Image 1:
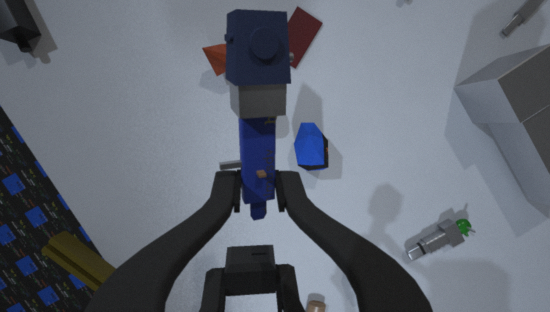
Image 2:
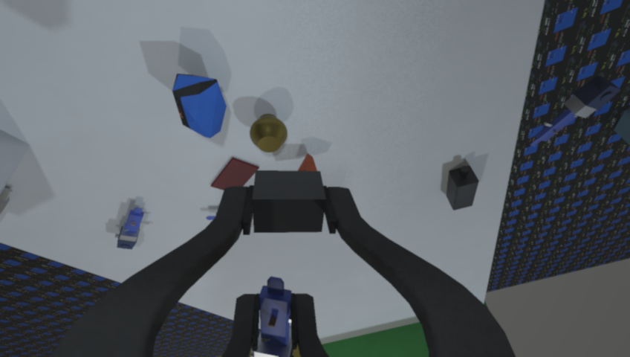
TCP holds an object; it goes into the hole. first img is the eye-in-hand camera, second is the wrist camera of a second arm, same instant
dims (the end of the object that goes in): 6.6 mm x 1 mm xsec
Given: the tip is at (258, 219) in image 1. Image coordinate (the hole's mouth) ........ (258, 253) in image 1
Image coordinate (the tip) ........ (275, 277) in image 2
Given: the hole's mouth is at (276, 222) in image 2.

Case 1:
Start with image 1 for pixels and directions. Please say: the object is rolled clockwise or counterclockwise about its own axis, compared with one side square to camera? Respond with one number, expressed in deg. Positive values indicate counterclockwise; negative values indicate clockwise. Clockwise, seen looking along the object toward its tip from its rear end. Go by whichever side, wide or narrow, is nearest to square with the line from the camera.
15

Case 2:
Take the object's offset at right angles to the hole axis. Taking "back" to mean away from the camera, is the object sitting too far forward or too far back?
too far forward

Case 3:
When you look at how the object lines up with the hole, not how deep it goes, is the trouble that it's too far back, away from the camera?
No

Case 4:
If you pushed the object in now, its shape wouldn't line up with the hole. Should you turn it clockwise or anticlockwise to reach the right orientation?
Turn it clockwise.

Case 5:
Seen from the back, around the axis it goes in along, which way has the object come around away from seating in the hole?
Counterclockwise

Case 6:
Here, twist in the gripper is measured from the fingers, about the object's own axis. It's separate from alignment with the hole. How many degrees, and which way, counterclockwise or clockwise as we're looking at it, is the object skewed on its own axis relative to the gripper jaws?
14 degrees counterclockwise

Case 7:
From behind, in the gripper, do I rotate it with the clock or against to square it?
with

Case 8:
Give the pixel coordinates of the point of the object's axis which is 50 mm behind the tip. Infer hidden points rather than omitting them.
(256, 89)

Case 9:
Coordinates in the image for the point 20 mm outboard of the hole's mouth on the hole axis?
(258, 216)

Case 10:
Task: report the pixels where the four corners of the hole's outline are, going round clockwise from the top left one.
(251, 253), (266, 252), (266, 254), (251, 255)

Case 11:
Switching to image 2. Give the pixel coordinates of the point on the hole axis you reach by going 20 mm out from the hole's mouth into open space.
(275, 260)

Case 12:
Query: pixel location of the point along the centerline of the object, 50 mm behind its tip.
(275, 346)

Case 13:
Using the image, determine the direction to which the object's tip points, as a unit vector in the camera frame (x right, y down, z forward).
[0.08, -0.82, -0.57]

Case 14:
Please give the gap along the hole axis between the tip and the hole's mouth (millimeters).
22.8 mm

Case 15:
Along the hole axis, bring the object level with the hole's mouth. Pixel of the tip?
(276, 233)

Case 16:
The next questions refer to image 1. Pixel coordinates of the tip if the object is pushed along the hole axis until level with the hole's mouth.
(259, 263)
